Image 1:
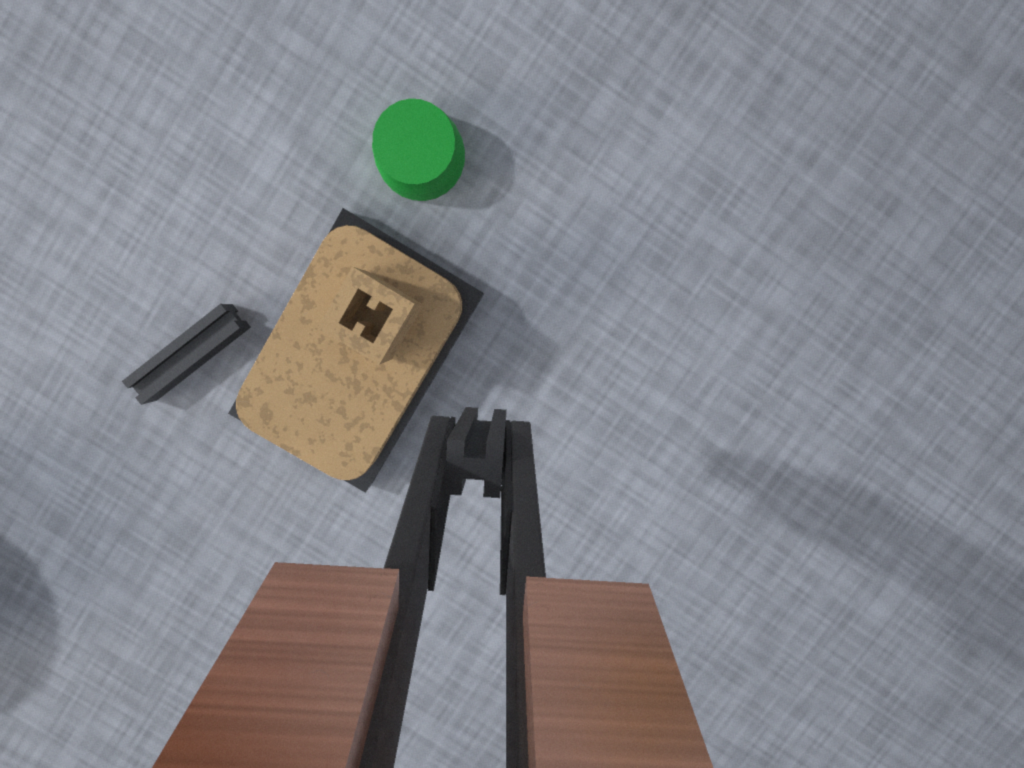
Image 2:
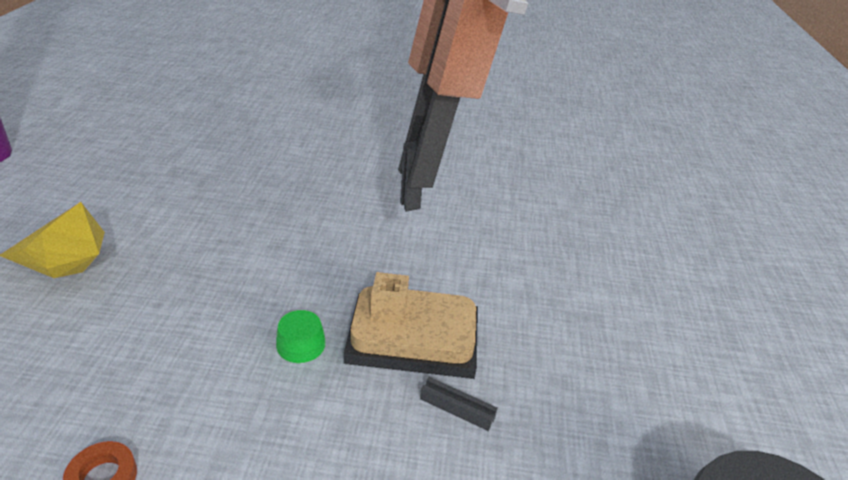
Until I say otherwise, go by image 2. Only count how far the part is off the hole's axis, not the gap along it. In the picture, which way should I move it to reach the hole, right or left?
left
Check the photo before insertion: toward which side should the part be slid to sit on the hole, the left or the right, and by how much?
The left, 9 mm
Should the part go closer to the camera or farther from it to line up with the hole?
Closer
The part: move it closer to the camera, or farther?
Closer
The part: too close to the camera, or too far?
Too far
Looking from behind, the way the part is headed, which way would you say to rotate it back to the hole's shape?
Clockwise.
